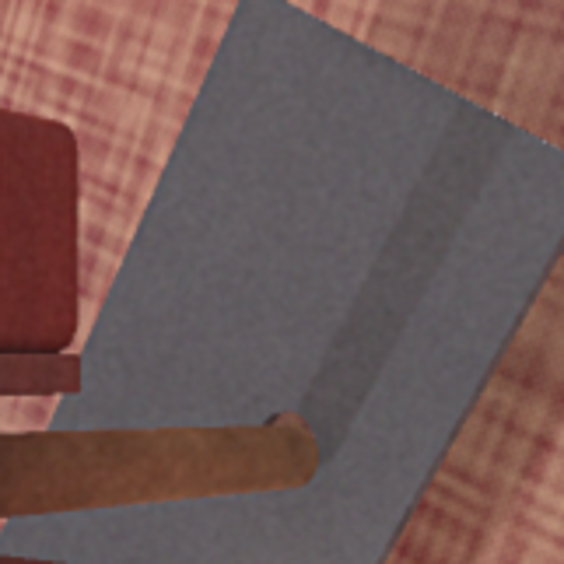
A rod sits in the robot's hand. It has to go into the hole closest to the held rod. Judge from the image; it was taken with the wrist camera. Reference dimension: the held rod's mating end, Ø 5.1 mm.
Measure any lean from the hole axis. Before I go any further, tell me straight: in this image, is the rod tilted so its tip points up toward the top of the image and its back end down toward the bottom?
No
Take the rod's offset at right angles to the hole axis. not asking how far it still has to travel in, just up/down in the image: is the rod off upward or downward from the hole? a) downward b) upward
a
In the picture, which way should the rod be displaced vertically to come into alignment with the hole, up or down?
Up
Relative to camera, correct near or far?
Far
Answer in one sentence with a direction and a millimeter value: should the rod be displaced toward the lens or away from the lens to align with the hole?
It should be displaced 1.5 mm away from the lens.
